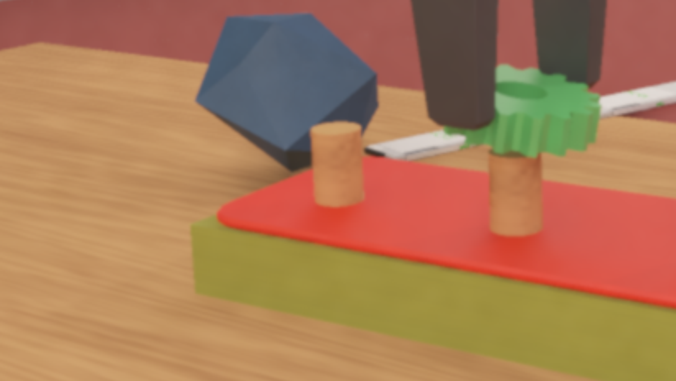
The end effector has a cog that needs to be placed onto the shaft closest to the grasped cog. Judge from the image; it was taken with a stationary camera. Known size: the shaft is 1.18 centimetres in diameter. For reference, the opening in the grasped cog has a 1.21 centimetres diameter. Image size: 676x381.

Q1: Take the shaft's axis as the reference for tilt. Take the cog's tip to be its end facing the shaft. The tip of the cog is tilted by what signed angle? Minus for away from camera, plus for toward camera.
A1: -5°

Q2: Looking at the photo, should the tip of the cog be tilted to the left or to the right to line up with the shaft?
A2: To the right.

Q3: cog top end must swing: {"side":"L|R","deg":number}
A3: {"side":"L","deg":9}
